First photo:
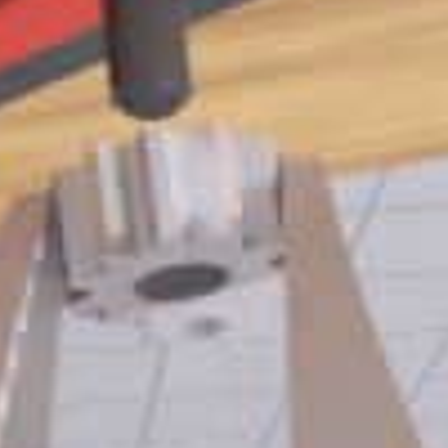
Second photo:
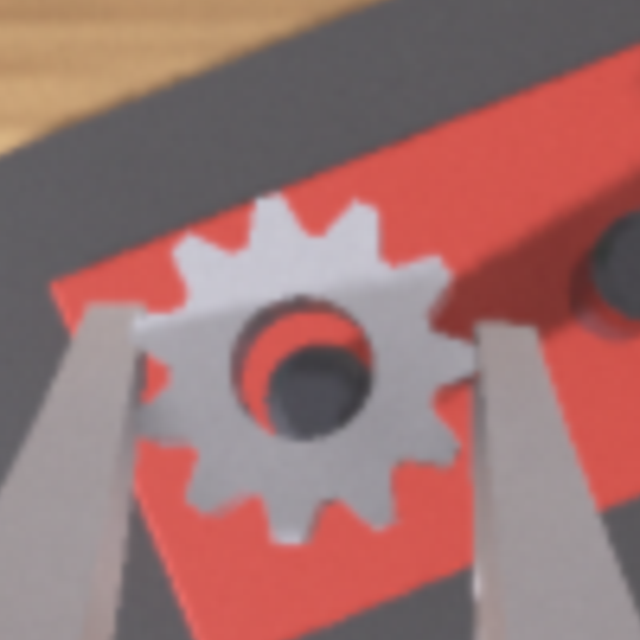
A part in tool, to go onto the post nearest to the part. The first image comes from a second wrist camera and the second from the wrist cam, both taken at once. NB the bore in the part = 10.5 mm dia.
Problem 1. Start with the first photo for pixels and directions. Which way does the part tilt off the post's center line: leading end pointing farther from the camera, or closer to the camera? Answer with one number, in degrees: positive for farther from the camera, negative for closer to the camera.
-1
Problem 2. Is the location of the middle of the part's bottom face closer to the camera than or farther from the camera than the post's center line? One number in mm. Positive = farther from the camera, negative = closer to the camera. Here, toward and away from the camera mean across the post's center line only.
0.9
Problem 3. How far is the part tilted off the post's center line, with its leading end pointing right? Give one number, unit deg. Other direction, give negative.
-2
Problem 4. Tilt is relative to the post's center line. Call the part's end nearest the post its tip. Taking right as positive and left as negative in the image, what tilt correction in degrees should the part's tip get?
2°
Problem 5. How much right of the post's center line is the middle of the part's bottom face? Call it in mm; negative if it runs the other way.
0.6
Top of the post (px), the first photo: [153, 107]
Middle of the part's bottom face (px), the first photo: [166, 175]
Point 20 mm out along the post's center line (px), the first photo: [170, 274]
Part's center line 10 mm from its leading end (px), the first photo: [178, 259]
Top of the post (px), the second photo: [320, 398]
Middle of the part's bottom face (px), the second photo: [312, 380]
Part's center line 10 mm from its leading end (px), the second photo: [304, 370]
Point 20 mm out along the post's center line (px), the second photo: [315, 385]
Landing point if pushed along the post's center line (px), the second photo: [314, 386]
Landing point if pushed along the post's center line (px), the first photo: [159, 110]
